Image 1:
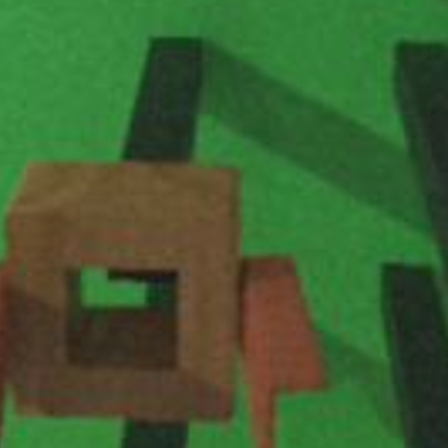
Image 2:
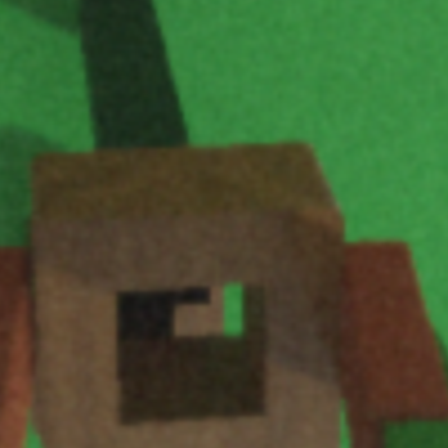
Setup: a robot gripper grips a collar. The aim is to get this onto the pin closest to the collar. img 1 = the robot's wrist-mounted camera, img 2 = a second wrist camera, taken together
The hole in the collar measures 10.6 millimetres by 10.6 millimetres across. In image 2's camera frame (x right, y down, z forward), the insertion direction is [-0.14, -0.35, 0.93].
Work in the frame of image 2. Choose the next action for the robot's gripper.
It's lined up and straight, so push it straight on.

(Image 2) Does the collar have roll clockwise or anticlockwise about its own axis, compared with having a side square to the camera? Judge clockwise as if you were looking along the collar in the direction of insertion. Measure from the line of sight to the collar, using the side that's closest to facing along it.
clockwise
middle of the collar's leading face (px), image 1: (133, 259)
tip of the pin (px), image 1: (142, 249)
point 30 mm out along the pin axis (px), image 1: (115, 399)
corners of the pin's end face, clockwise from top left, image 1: (106, 215), (178, 217), (178, 283), (107, 281)
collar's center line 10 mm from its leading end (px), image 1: (125, 304)
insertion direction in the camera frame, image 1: [0.04, -0.35, 0.94]
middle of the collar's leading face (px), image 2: (174, 275)
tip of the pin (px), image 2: (162, 263)
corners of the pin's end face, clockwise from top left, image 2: (113, 222), (210, 217), (210, 304), (115, 309)
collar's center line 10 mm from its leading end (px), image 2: (187, 334)
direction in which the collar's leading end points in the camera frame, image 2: [-0.14, -0.34, 0.93]
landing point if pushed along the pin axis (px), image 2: (172, 262)
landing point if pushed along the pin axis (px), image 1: (135, 249)

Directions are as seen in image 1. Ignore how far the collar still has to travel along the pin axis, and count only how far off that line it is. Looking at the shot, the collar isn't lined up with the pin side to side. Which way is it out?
Left

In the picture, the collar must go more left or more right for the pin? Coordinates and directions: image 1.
More right
